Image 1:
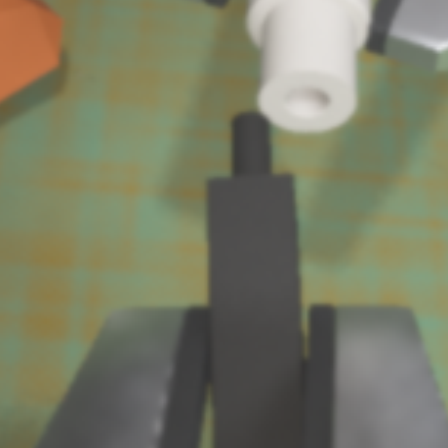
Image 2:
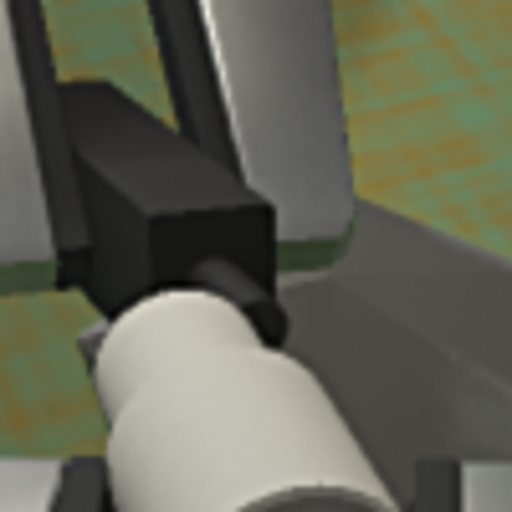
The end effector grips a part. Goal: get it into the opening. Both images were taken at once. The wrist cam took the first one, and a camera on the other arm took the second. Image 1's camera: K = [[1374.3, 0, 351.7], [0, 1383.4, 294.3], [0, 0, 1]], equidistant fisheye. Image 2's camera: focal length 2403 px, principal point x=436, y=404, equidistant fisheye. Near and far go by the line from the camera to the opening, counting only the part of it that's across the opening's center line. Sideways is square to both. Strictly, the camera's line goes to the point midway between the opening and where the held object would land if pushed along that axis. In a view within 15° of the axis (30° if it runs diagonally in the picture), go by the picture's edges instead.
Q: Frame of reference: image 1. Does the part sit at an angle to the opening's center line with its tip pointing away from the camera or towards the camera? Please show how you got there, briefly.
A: If it were straight, the part would be seen about 52° from end-on
It's seen about 60° from end-on
Its back end leans 60 - 52 = 8° away from the camera, so its tip points towards the camera
=> Towards
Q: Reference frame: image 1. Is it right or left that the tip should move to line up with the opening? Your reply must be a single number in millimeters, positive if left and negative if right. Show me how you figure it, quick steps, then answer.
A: Tip at x=250, y=120, opening at x=307, y=101
Gap along the axis ≈ 2.6 mm
Pushed straight in, it lands at x=251, y=99
Its miss has a component of 55.9 px left
Scale that way ≈ 10.63 px/mm
Offset = 55.9 / 10.63 = 5.3 mm
=> -5.3
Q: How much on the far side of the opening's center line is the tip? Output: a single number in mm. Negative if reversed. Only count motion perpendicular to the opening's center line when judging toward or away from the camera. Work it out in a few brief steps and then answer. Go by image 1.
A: Image 1: tip at x=250, y=120, opening at x=307, y=101
Image 2: tip at x=258, y=330, opening at x=177, y=367
Let g be the gap along the axis, d the offset away from image 1's camera, and s the offset to the right in image 1
s ≈ -5.3 mm
In image 1 it looks 1.8 mm out along the axis: 0.77 g + 0.63 d + 0.02 s = 1.8
In image 2 it looks -0.2 mm out along the axis: 0.51 g - 0.8 d + 0.31 s = -0.2
Solving: g = 2.6 mm, d = -0.1 mm
=> -0.1
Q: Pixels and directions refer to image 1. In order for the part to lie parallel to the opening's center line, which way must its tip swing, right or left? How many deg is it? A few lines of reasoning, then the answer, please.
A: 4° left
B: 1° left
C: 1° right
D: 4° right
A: Tip at x=250, y=120
30 mm back along its center line: x=262, y=433
If it were straight, that would be at x=237, y=413
The difference has a component of 24.6 px right
At about 12.08 px/mm, that's 24.6 / 12.08 = 2.0 mm
Its back end leans asin(2.0 / 30) = 4° that way, so its tip points left
=> D
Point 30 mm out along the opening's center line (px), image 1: x=302, y=388
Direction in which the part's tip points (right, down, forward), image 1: [-0.06, -0.92, 0.38]
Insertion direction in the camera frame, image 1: [-0.01, -0.85, 0.52]
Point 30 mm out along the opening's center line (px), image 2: x=70, y=159
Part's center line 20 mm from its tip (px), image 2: x=157, y=237
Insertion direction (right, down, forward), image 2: [0.33, 0.46, -0.82]
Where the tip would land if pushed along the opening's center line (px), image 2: x=270, y=351
